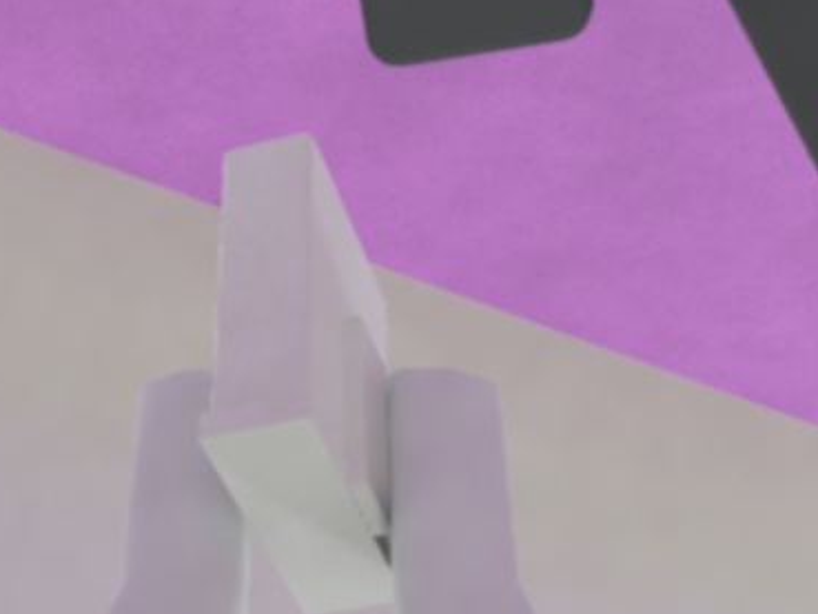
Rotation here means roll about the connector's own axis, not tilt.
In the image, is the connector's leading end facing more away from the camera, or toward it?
away

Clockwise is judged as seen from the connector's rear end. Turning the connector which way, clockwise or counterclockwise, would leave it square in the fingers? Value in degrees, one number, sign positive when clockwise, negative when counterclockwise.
18
